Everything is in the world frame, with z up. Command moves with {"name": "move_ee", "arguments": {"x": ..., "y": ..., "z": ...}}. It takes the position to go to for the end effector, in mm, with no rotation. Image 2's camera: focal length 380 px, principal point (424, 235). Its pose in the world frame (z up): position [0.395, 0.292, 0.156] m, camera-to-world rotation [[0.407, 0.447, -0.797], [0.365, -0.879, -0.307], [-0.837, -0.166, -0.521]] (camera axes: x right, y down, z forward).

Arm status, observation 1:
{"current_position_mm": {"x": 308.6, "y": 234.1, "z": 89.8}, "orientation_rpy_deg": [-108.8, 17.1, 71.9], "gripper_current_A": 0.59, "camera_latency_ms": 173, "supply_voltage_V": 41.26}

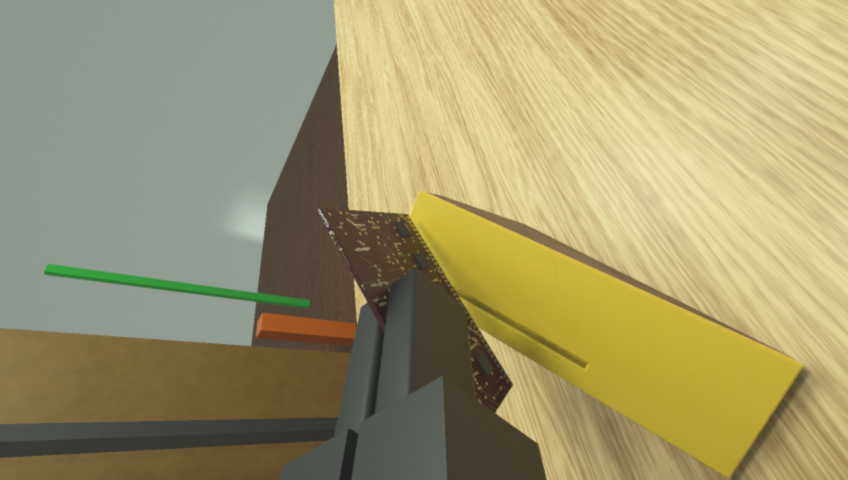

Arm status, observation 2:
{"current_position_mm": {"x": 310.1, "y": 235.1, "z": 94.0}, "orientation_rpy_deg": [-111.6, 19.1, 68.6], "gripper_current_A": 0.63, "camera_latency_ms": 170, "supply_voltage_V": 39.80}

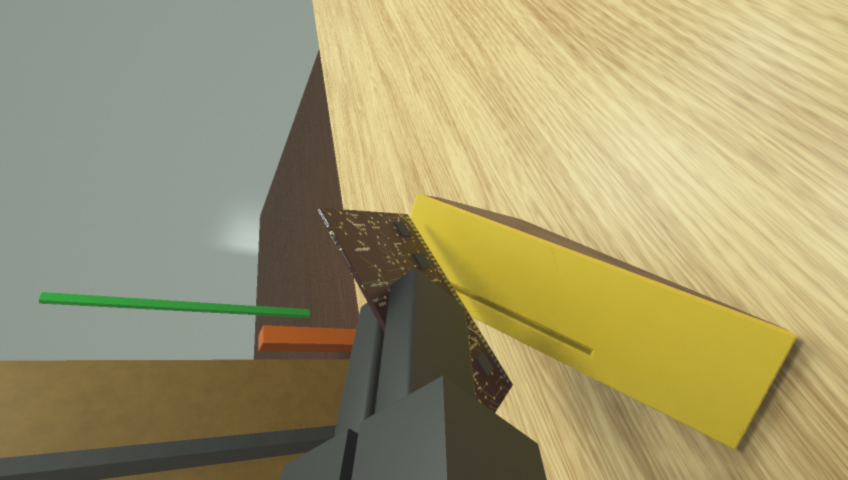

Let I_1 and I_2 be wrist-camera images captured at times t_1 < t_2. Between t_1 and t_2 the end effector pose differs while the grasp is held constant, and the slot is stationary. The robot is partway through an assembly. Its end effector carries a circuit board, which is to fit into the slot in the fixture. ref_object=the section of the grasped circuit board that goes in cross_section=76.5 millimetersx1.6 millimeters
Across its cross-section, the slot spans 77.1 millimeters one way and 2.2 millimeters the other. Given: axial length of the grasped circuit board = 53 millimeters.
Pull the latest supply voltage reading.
39.80 V

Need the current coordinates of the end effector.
{"x": 310.1, "y": 235.1, "z": 94.0}

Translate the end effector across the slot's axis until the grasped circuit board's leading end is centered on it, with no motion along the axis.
{"name": "move_ee", "arguments": {"x": 320.7, "y": 236.3, "z": 87.4}}

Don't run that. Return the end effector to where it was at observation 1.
{"name": "move_ee", "arguments": {"x": 308.6, "y": 234.1, "z": 89.8}}
